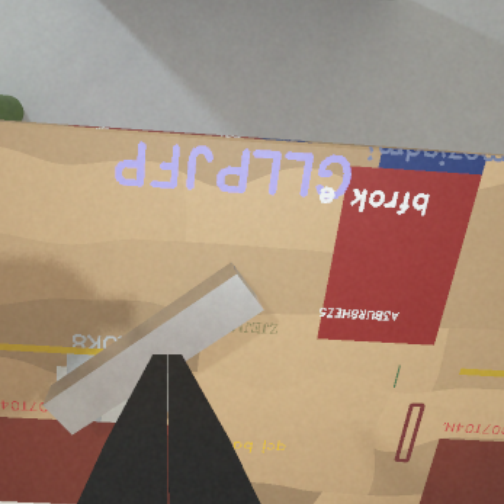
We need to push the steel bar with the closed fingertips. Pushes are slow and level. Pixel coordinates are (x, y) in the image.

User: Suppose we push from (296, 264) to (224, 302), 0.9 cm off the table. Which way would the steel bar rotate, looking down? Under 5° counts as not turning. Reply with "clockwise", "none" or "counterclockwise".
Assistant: none
